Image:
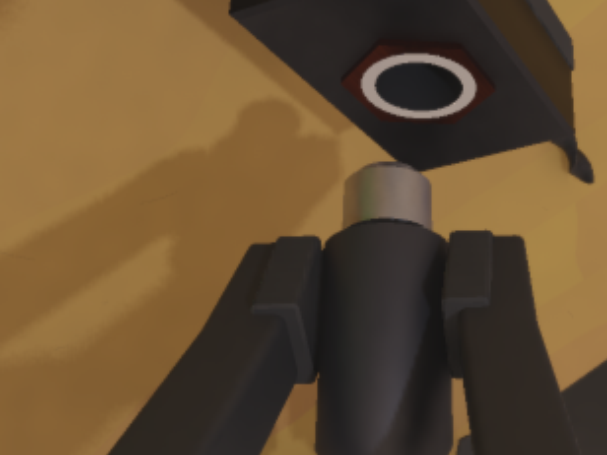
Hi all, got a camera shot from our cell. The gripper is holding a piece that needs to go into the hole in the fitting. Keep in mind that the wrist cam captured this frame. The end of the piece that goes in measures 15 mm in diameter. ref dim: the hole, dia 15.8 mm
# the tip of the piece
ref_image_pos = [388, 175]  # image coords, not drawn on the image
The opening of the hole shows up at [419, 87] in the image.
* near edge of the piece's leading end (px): [388, 161]
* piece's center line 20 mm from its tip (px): [386, 282]
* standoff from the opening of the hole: 16.8 mm
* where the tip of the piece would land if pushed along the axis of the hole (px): [391, 95]
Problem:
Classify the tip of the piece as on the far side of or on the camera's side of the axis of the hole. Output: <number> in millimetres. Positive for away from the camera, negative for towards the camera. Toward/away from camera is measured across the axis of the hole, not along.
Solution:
3.0
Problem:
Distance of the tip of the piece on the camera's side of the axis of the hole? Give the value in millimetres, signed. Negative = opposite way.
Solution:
-3.0
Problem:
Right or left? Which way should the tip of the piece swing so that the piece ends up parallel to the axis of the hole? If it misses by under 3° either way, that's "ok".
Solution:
ok
